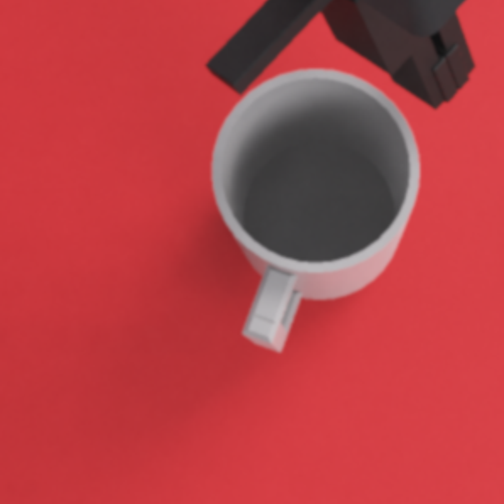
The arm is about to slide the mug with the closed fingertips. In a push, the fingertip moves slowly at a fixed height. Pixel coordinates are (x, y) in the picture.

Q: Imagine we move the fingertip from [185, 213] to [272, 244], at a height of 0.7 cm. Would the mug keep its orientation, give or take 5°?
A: No
